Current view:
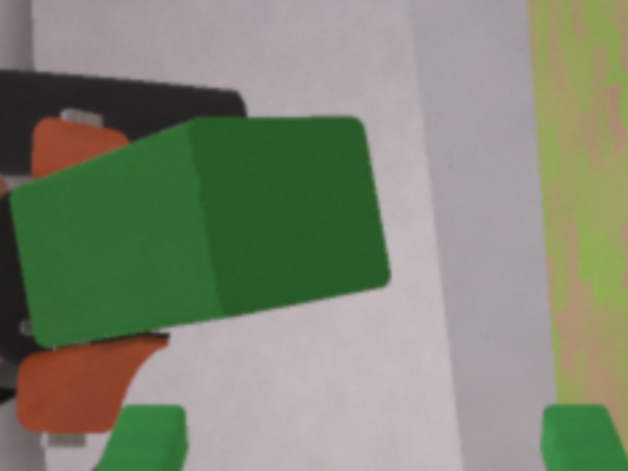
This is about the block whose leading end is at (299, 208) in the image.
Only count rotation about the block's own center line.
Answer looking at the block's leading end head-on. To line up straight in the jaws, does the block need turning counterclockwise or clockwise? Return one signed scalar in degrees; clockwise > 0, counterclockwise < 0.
+15
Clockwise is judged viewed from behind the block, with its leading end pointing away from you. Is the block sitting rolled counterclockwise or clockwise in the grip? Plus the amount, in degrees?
15° clockwise
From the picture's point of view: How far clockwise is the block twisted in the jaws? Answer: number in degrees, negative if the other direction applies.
-15
